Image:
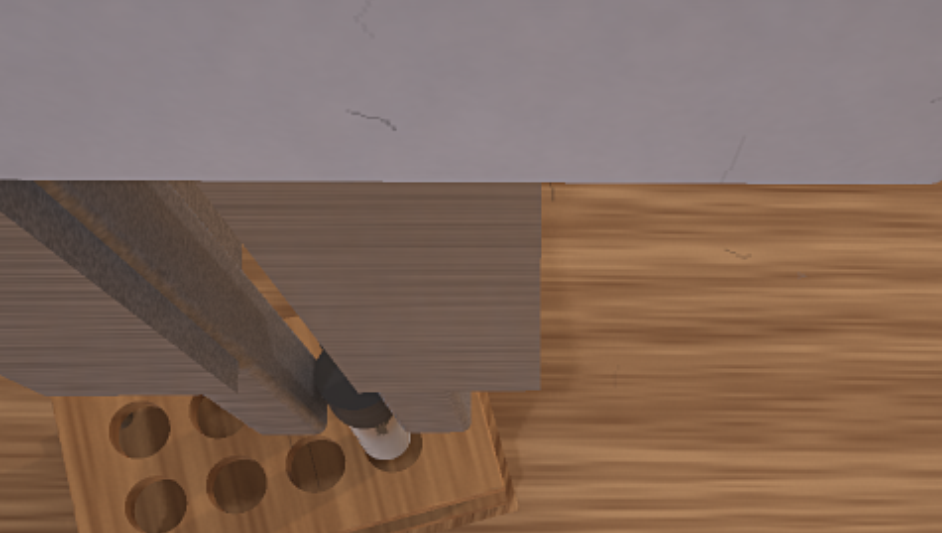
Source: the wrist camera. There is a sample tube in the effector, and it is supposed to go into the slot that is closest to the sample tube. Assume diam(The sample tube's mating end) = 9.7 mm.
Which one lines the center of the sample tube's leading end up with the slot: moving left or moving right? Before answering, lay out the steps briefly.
Tip at [385, 436], slot at [392, 443]
Gap along the axis ≈ 3.2 mm
Pushed straight in, it lands at [388, 440]
Its miss has a component of 4.7 px left
Scale that way ≈ 5.16 px/mm
Offset = 4.7 / 5.16 = 0.9 mm
Answer: Right

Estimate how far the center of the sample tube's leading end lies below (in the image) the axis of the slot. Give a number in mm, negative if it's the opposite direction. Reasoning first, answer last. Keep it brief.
Tip at [385, 436], slot at [392, 443]
Gap along the axis ≈ 3.2 mm
Pushed straight in, it lands at [388, 440]
Its miss has a component of 3.6 px up in the image
Scale that way ≈ 4.97 px/mm
Offset = 3.6 / 4.97 = 0.7 mm
Answer: -0.7

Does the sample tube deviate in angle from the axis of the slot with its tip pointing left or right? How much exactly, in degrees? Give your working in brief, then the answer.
Tip at [385, 436]
30 mm back along its center line: [365, 395]
If it were straight, that would be at [357, 398]
The difference has a component of 7.9 px right
At about 6.22 px/mm, that's 7.9 / 6.22 = 1.3 mm
Its tail end leans asin(1.3 / 30) = 2° that way, so its tip points left
Answer: 2 degrees left
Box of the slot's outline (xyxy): [363, 415, 422, 472]
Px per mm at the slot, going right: 5.2
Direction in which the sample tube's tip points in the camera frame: [-0.12, 0.19, 0.98]
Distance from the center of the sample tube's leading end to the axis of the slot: 1.2 mm
